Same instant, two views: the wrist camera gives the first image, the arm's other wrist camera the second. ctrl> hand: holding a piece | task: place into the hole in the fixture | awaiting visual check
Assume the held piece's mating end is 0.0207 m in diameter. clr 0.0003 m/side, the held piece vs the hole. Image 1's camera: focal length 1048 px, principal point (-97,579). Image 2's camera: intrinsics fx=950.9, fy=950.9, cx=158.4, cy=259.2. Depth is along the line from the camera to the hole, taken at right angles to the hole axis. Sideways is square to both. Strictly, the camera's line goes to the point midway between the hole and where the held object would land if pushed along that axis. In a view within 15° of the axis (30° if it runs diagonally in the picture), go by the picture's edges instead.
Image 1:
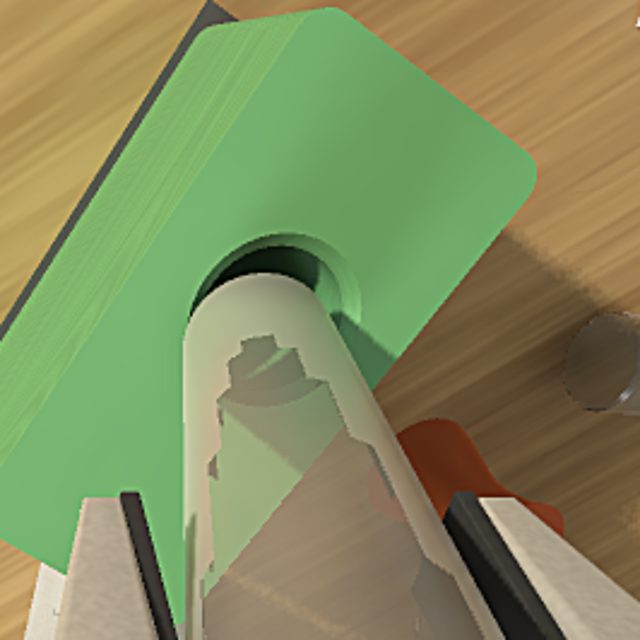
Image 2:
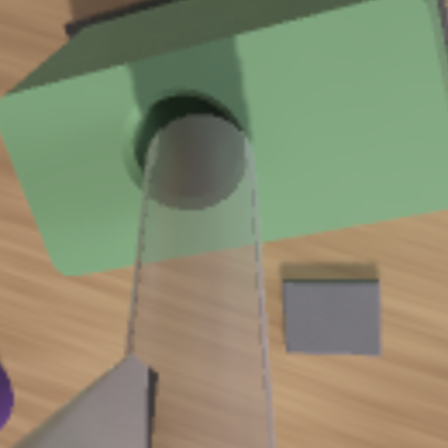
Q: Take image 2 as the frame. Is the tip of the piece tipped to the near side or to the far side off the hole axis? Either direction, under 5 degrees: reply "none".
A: none

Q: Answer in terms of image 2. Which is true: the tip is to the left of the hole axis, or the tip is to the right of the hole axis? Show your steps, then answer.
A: Tip at (200,161), hole at (183,151)
Gap along the axis ≈ 3.4 mm
Pushed straight in, it lands at (203,154)
Its miss has a component of 19.6 px right
Scale that way ≈ 5.14 px/mm
Offset = 19.6 / 5.14 = 3.8 mm
=> right
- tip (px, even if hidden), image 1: (256,344)
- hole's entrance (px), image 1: (274,323)
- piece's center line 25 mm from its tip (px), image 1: (268,395)
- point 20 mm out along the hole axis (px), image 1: (322,355)
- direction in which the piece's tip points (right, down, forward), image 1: [0.23, -0.45, 0.87]
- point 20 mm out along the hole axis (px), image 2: (159,192)
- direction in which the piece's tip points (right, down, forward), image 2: [0.05, -0.58, 0.81]
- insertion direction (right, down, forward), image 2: [0.24, -0.46, 0.85]
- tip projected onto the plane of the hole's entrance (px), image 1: (249,339)
